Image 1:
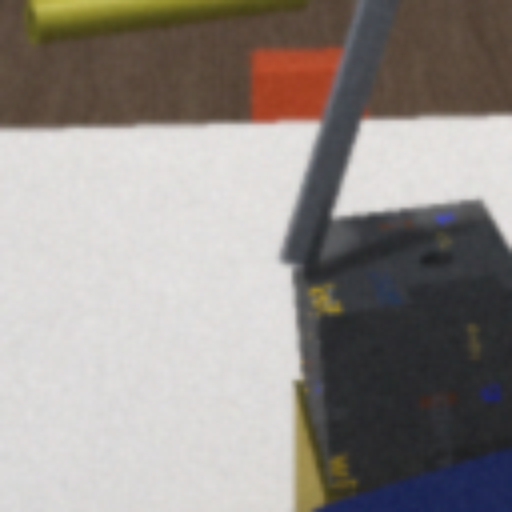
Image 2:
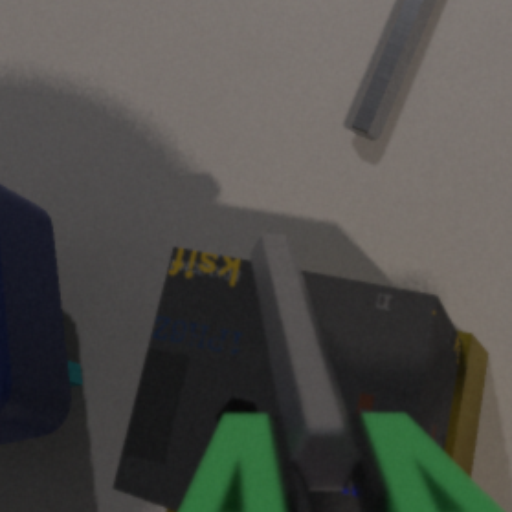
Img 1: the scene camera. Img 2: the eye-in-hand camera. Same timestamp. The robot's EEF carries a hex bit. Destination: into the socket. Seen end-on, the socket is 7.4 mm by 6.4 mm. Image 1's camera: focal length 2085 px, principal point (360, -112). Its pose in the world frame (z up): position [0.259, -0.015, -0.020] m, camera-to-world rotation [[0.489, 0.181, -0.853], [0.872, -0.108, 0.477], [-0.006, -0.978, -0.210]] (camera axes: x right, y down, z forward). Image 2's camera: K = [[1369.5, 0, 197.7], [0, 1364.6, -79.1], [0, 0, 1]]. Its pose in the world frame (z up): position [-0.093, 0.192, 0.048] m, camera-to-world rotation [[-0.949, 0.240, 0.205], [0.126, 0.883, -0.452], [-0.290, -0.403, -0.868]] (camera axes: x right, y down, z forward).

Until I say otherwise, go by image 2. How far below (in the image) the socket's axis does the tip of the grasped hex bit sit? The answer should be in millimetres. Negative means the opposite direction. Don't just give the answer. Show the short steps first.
Tip at (272, 253), socket at (238, 421)
Gap along the axis ≈ 1.9 mm
Pushed straight in, it lands at (275, 256)
Its miss has a component of 162.7 px up in the image
Scale that way ≈ 6.61 px/mm
Offset = 162.7 / 6.61 = 24.6 mm
Answer: -24.6

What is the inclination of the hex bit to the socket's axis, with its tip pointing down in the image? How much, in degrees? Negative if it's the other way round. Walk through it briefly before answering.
Tip at (272, 253)
50 mm back along its center line: (300, 358)
If it were straight, that would be at (182, 149)
The difference has a component of 199.3 px down in the image
At about 8.03 px/mm, that's 199.3 / 8.03 = 24.8 mm
Its rear end leans asin(24.8 / 50) = 30° that way, so its tip points up in the image
Answer: -30

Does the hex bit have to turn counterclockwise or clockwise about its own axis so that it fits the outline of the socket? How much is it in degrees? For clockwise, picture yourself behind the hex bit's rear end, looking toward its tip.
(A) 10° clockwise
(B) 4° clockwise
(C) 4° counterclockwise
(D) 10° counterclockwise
A
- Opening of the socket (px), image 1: (438, 259)
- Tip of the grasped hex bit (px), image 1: (295, 268)
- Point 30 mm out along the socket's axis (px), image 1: (426, 98)
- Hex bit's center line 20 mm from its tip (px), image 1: (329, 159)
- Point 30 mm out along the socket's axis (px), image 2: (182, 385)
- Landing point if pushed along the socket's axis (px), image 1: (296, 277)

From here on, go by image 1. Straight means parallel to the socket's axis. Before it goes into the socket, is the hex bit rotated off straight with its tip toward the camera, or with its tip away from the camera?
It's rotated with its tip toward the camera.

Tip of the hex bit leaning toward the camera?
Yes
